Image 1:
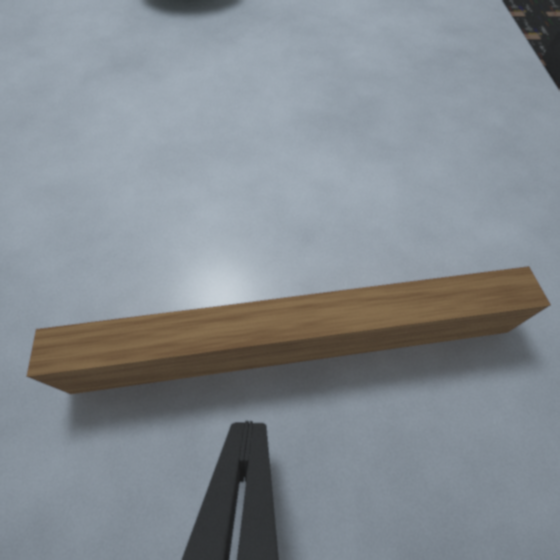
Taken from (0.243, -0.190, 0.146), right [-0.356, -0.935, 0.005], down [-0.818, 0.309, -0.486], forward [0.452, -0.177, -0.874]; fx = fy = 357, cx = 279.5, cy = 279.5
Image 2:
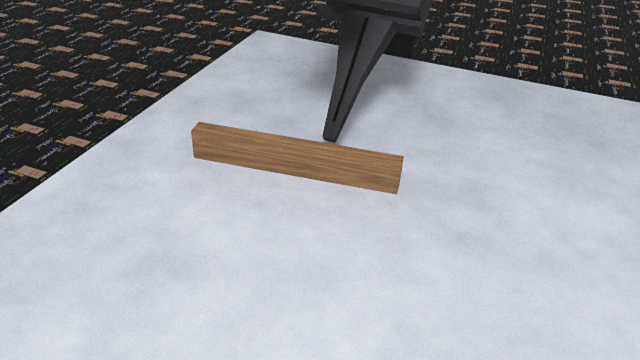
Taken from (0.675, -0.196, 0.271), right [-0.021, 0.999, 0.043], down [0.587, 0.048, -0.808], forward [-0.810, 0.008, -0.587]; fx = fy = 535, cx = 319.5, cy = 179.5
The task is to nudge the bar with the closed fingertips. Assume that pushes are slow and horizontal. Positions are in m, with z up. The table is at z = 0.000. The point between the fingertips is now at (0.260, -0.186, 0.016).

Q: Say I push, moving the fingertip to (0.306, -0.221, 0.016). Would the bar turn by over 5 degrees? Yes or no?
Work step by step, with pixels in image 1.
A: The push goes from (249, 430) to (293, 286).
In image 1, it goes mostly up.
The center of mass is at (297, 331).
The push's line passes left of the center of mass.
Pushing up, left of the center of mass, turns it clockwise.
Answer: Yes
